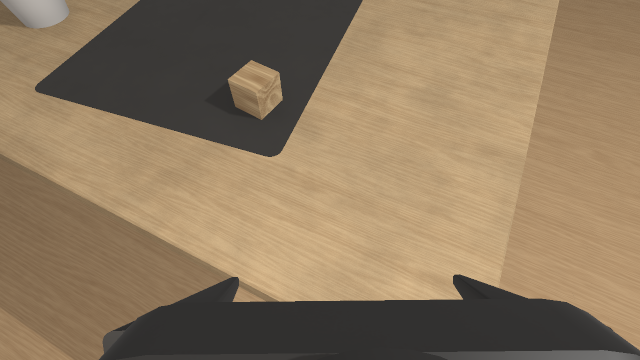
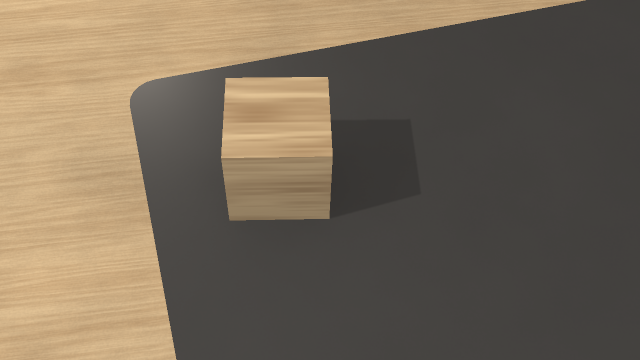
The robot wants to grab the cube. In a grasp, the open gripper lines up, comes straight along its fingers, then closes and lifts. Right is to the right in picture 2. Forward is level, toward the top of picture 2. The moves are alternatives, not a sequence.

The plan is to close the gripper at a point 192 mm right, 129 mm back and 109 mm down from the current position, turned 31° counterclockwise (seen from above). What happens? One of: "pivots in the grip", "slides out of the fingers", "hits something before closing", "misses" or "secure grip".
slides out of the fingers

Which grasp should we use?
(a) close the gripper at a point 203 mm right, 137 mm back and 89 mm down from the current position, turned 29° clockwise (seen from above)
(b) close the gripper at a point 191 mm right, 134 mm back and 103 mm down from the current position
(a)

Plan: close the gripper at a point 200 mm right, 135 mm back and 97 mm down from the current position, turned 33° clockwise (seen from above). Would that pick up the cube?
Yes

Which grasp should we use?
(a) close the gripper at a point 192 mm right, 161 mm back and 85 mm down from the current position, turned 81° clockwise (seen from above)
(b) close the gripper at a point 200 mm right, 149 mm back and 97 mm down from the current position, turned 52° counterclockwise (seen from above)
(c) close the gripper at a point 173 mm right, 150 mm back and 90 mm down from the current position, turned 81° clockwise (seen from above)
(b)

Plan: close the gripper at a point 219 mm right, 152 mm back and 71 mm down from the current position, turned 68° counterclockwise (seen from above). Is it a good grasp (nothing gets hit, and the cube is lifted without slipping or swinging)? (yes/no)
no

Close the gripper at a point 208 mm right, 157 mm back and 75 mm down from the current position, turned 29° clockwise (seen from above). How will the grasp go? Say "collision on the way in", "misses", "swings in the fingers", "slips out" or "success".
misses

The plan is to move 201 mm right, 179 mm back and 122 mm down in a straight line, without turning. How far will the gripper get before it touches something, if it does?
About 258 mm

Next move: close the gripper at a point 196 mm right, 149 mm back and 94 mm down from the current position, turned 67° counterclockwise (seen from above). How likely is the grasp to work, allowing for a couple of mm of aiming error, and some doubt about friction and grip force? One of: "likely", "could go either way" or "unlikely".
likely

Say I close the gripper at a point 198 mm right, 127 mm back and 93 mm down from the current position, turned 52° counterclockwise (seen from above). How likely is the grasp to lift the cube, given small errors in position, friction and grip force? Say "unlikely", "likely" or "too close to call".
likely
